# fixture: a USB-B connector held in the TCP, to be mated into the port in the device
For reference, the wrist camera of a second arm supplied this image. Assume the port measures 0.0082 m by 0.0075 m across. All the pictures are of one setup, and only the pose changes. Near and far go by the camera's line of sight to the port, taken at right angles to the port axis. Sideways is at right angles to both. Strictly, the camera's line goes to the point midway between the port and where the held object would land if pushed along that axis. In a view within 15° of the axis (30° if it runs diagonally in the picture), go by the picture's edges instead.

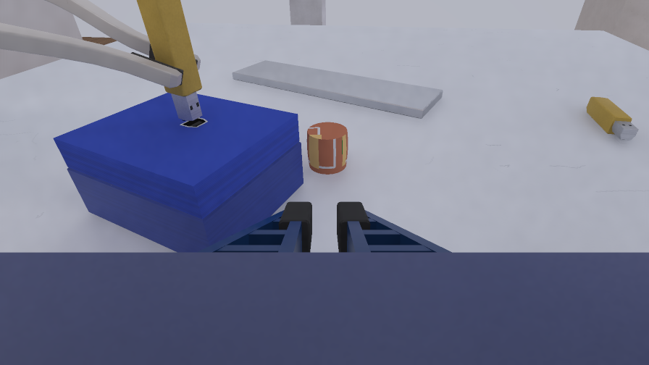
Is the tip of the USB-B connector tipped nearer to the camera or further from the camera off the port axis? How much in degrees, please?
Further, 3°
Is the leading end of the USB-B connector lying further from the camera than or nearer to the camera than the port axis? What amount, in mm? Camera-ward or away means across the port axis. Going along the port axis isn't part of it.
Nearer, 1.4 mm
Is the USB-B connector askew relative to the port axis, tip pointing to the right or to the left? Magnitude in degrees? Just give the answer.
Right, 2°
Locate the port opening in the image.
(195, 122)
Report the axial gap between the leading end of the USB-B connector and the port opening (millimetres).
3.5 mm

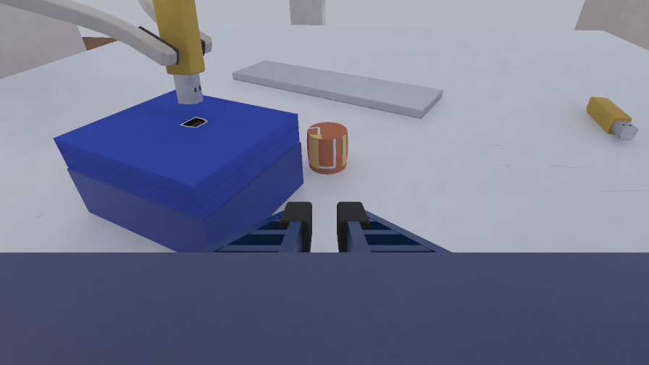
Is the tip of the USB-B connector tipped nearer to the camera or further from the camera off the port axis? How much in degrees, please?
Nearer, 6°
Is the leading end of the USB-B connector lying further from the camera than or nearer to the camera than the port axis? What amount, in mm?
Nearer, 4.4 mm
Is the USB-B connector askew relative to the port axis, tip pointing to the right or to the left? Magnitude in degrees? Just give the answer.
Left, 4°
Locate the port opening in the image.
(195, 122)
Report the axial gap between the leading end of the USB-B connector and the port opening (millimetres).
10.8 mm

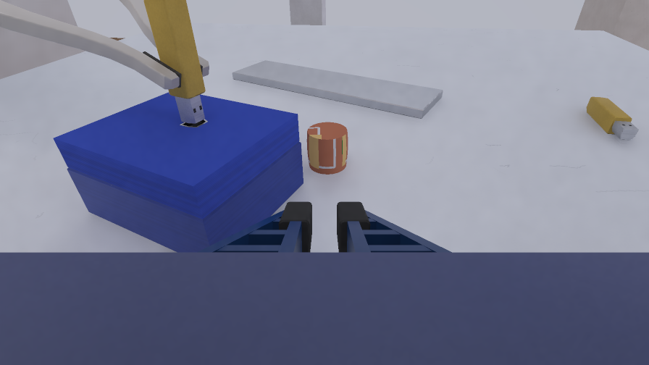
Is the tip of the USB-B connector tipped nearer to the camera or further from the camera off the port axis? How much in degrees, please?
0°
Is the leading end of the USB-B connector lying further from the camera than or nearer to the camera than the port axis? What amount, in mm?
0.0 mm
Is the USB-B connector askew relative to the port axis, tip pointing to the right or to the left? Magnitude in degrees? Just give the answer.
0°
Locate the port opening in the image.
(195, 122)
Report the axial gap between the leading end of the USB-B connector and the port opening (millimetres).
1.3 mm

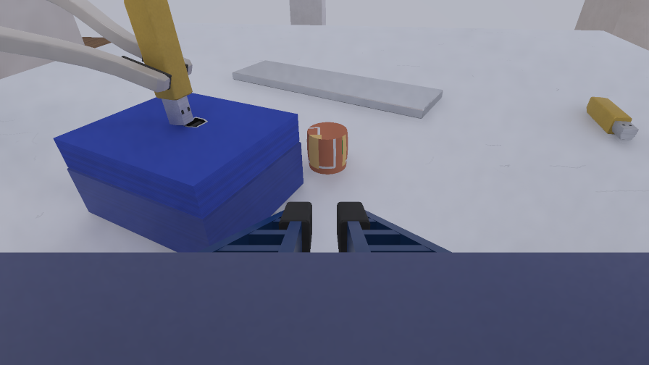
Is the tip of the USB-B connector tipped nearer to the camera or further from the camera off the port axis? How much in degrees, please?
Nearer, 1°
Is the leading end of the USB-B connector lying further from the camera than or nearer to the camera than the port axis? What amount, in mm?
Nearer, 0.8 mm
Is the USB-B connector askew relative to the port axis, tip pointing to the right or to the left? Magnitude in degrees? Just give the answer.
Right, 2°
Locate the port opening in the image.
(195, 122)
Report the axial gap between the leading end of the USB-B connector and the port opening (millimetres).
1.6 mm
